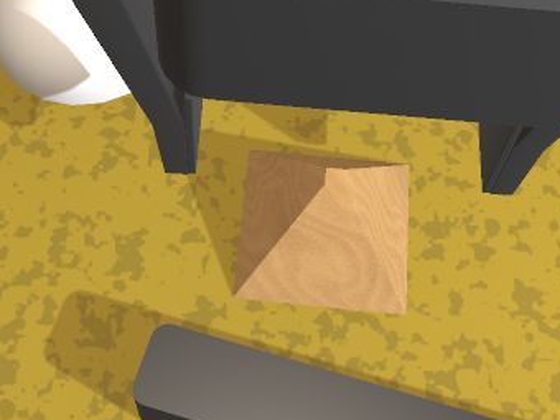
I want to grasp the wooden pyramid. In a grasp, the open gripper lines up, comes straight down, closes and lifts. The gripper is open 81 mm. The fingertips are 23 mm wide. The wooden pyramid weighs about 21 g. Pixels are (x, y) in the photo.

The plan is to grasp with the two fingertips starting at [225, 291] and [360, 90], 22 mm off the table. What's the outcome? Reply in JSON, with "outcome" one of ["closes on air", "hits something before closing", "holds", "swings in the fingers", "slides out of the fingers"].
{"outcome": "slides out of the fingers"}
